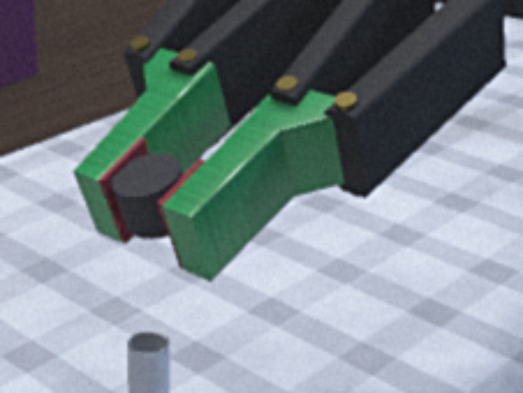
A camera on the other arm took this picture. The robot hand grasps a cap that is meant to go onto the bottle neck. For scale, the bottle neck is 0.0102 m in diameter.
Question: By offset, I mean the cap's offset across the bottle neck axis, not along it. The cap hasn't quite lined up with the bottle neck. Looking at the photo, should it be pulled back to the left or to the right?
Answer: It should be pulled back to the left.
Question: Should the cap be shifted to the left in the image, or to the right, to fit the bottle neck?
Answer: It should be shifted to the left.
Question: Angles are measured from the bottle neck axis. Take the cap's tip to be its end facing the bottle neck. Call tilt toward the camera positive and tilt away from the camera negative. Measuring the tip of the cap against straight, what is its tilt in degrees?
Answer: -9°
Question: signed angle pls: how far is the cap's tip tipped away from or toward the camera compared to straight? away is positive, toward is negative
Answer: +9°
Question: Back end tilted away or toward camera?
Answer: toward
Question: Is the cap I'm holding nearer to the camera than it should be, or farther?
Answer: It's farther than it should be.
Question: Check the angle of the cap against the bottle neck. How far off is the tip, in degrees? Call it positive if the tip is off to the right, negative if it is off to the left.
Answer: +16°
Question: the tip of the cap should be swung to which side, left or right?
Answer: left
